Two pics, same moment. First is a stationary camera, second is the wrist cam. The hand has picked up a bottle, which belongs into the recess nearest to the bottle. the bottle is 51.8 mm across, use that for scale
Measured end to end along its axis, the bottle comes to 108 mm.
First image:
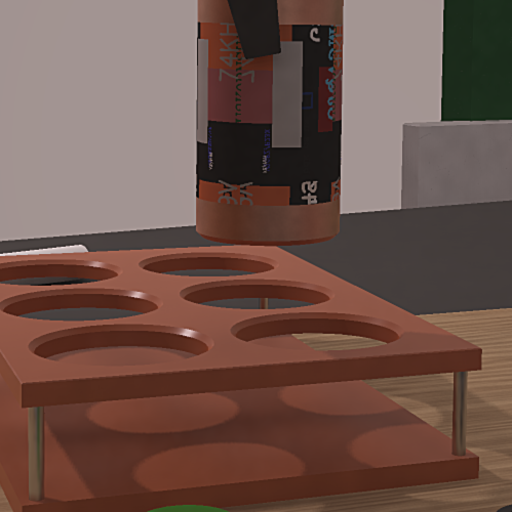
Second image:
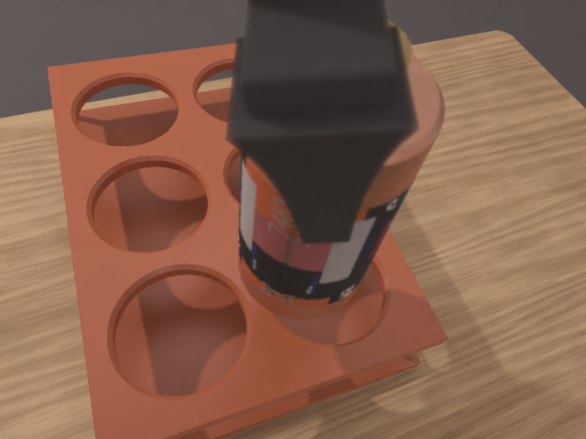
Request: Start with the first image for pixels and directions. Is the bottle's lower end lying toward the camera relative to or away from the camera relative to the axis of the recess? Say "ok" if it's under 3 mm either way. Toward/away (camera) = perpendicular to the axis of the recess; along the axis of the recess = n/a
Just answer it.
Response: Toward
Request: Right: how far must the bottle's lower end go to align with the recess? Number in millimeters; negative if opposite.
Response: +19
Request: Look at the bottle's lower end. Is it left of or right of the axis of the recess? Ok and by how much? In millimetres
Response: Left, 19 mm
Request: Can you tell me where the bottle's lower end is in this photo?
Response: (267, 235)
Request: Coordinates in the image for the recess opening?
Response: (317, 330)
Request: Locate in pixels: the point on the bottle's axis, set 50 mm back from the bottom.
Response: (269, 97)
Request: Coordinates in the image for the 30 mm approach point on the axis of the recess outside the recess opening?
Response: (318, 250)
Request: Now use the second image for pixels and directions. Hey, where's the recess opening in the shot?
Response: (327, 283)
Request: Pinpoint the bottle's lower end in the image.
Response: (299, 263)
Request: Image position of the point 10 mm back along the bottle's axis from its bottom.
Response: (302, 251)
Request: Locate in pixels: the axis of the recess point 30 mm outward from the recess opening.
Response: (338, 254)
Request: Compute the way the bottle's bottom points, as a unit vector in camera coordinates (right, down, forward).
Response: [-0.11, 0.55, 0.83]
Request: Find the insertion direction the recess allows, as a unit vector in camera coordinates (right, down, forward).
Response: [-0.11, 0.55, 0.83]
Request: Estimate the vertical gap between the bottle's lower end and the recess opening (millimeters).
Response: 37 mm
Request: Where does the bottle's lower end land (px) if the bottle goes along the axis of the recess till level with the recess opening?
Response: (290, 298)
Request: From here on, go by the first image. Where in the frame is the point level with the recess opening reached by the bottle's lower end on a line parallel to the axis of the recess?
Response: (266, 335)
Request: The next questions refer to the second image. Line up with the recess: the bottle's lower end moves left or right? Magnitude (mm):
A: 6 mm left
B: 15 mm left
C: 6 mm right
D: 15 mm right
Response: D
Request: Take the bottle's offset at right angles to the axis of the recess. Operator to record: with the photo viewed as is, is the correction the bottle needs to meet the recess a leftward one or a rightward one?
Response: Rightward
